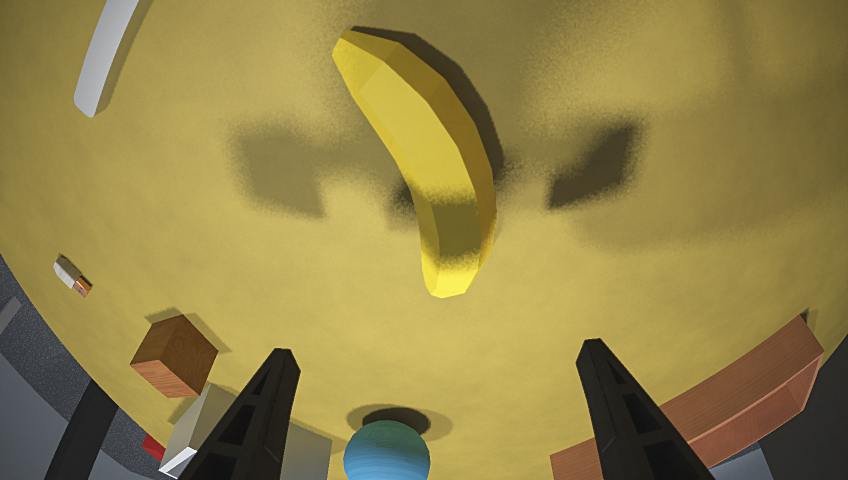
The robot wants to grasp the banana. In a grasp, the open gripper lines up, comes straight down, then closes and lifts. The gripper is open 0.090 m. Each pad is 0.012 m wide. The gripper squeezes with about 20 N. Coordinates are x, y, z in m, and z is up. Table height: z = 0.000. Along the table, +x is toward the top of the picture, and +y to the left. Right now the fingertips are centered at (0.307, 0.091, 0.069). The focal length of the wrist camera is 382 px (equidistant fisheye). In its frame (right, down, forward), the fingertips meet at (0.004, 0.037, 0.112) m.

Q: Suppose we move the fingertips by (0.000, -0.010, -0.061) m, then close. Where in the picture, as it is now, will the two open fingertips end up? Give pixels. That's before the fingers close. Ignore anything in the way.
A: (353, 245) and (560, 238)

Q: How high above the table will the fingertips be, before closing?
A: 0.007 m

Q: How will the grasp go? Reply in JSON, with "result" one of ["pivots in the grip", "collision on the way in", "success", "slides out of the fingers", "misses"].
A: {"result": "success"}

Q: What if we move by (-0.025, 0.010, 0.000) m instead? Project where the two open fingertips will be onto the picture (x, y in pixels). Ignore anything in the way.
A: (286, 396) and (533, 394)

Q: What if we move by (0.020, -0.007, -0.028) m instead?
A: (322, 257) and (588, 248)

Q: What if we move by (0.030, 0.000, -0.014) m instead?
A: (284, 262) and (592, 251)

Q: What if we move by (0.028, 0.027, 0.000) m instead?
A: (192, 294) and (512, 291)

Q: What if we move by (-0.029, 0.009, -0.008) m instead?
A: (296, 385) and (530, 382)

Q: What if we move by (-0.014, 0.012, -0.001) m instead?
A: (274, 377) and (534, 375)
